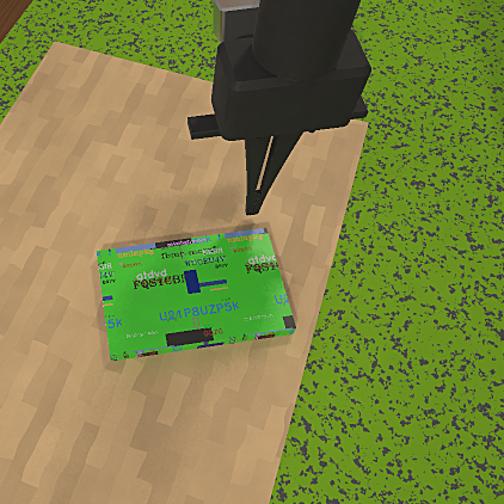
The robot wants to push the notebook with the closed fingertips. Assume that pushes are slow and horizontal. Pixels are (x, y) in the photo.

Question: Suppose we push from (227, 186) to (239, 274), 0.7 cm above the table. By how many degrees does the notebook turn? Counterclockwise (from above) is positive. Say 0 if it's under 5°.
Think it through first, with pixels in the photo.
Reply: In the photo, it goes mostly down.
The center of mass is at (192, 291).
The push's line passes right of the center of mass.
Pushing down, right of the center of mass, turns it clockwise.
Answer: -19
